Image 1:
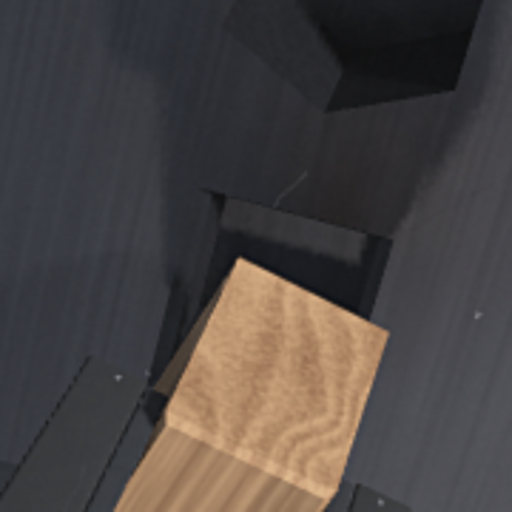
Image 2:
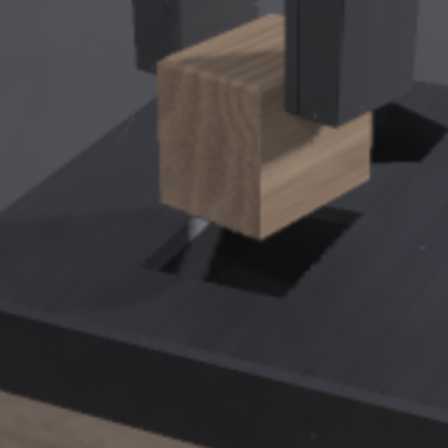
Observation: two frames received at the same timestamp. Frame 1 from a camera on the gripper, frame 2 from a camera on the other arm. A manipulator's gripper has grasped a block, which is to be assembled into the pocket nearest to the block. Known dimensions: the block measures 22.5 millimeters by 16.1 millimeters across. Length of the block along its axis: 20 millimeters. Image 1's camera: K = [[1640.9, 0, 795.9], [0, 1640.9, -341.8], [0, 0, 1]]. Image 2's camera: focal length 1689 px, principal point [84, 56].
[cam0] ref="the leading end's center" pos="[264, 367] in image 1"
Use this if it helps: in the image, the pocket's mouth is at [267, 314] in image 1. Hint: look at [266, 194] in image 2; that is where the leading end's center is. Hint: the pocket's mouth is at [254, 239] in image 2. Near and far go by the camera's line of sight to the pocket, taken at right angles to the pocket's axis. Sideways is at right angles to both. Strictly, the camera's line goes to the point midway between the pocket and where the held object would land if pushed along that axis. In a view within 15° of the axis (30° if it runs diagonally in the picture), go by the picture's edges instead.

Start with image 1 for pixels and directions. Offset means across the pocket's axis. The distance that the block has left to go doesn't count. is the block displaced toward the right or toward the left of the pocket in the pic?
toward the right

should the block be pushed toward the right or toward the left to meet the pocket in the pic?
toward the left

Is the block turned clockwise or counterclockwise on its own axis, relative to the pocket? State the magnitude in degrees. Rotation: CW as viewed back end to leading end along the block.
Clockwise, 14.5 deg

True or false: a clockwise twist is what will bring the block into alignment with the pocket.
False

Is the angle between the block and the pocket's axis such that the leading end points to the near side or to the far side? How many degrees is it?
0.0 deg
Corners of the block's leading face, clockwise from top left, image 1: [244, 260], [382, 329], [283, 469], [148, 405]
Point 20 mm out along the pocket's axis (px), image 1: [199, 472]
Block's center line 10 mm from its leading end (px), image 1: [230, 448]
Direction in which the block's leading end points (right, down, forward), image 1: [0.01, -0.34, 0.94]
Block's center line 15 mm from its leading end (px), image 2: [265, 86]
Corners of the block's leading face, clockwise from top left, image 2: [167, 206], [271, 153], [362, 183], [259, 240]
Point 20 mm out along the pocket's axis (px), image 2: [253, 96]
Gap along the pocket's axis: 6.7 mm
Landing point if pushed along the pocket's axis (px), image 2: [266, 241]
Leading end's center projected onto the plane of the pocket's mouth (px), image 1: [284, 318]
